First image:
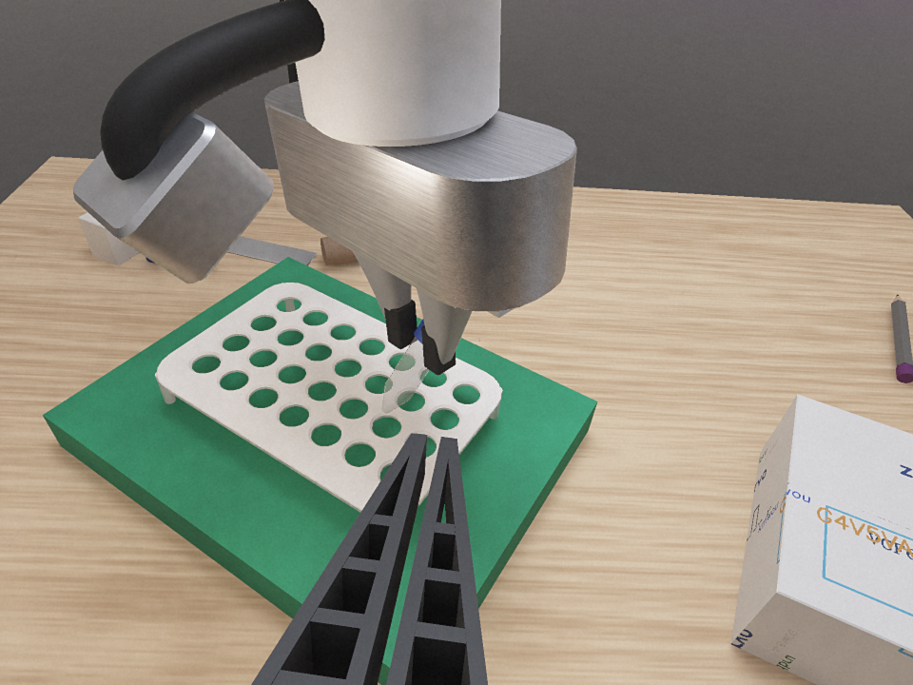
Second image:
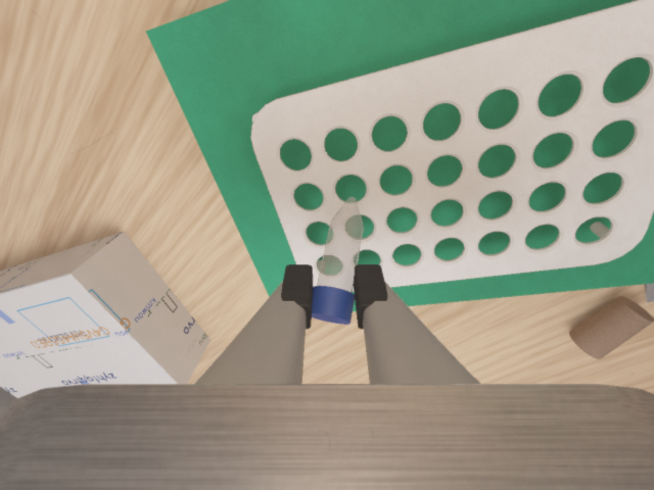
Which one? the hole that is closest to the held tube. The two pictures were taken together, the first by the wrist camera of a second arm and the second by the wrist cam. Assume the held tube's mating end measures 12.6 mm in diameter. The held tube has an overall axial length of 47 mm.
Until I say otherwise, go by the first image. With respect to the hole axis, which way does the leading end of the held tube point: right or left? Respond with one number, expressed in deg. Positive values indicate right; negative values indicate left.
-30

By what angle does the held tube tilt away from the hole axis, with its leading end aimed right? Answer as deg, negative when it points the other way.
-30

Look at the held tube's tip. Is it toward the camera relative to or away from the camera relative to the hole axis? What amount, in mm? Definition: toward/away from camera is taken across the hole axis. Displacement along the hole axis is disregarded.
away, 0.8 mm

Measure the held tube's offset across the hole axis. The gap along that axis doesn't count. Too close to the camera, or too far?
Too far.

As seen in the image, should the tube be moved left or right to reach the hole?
Right

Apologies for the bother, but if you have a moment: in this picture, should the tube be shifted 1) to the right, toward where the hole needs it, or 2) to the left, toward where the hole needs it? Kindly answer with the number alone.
1

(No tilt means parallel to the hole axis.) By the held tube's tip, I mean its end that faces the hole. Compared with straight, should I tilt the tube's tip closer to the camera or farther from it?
Farther from the camera.

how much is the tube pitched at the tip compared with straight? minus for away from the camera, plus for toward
+18°

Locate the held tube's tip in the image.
(384, 411)

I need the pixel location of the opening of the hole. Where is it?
(386, 424)

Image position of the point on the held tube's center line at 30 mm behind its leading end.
(420, 356)

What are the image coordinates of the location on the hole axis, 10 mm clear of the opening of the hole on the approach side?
(386, 409)

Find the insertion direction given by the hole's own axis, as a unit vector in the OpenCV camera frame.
[-0.06, 0.74, 0.67]

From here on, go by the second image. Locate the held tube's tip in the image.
(352, 199)

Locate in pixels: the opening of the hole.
(350, 190)

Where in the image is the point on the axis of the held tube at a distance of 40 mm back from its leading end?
(332, 298)

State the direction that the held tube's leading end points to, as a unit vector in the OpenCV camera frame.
[0.20, -0.91, 0.36]

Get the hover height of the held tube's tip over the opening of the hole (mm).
8.2 mm

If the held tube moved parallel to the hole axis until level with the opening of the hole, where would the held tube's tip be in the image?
(353, 190)

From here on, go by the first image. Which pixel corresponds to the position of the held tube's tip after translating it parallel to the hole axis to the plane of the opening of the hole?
(385, 423)

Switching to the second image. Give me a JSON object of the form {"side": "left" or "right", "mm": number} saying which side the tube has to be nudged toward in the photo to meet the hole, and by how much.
{"side": "left", "mm": 1.1}
